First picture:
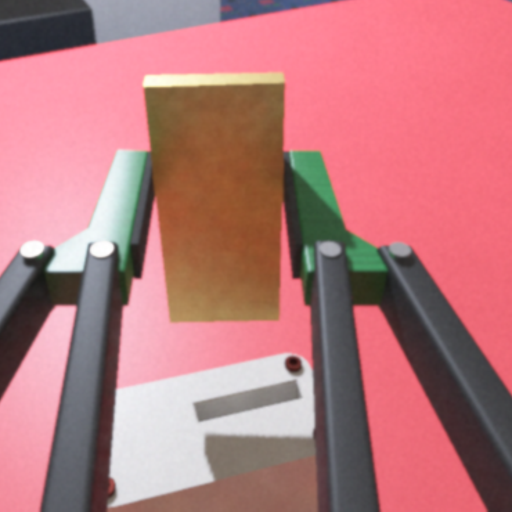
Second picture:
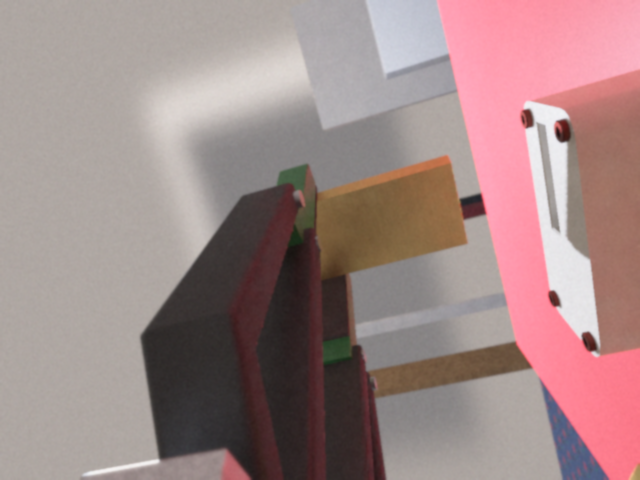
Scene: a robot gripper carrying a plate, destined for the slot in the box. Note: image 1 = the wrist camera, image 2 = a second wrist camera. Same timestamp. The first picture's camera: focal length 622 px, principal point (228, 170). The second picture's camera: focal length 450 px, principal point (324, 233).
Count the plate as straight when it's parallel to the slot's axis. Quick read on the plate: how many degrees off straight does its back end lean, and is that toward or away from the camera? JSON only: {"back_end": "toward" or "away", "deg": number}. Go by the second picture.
{"back_end": "away", "deg": 2.1}
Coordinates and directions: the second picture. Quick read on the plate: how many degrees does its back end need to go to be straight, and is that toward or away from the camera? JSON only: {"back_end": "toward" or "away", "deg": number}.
{"back_end": "toward", "deg": 2.1}
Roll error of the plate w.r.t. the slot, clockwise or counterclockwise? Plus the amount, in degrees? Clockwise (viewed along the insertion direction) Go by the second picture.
14.6 deg clockwise
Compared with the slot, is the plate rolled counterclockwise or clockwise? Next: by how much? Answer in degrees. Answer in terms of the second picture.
14.6 deg clockwise
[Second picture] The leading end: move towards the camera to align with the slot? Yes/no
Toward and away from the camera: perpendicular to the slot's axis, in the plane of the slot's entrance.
yes
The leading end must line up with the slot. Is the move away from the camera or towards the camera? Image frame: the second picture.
towards
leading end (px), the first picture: (224, 315)
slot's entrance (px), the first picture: (248, 400)
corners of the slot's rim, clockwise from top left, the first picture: (193, 403), (296, 380), (303, 397), (198, 421)
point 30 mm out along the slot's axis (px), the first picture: (250, 339)
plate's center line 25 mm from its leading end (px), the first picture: (222, 255)
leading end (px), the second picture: (458, 201)
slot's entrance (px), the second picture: (548, 180)
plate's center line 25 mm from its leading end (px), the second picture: (389, 219)
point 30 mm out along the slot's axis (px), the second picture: (452, 205)
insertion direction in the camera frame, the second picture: [0.95, -0.25, -0.17]
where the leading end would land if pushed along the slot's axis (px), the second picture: (533, 181)
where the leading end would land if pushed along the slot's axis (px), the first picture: (224, 366)
